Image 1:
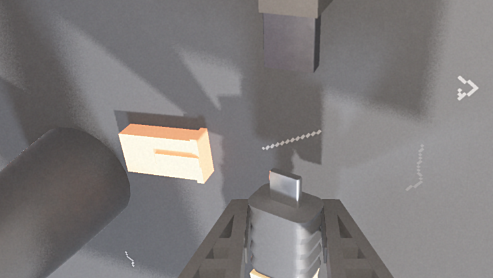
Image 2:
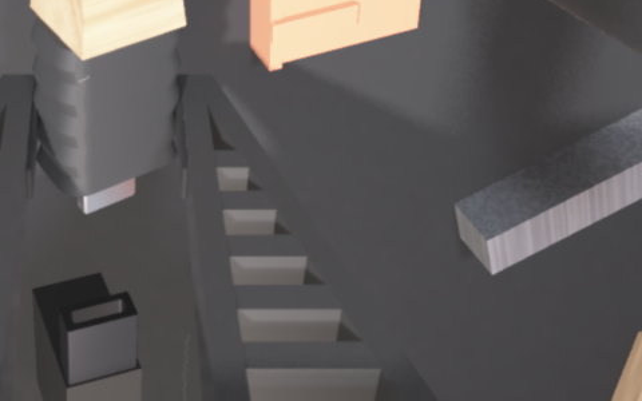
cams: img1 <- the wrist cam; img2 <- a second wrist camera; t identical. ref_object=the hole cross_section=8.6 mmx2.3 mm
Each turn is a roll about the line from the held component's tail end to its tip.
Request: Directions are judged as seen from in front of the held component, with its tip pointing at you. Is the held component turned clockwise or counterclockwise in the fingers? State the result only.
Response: clockwise

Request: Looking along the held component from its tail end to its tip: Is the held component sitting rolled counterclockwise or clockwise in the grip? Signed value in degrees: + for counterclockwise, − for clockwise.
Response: 30

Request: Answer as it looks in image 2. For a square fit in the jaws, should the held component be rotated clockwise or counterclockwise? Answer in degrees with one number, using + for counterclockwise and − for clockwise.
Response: -30

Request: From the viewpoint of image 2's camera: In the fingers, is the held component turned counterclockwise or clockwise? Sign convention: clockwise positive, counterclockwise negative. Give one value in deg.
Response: -30
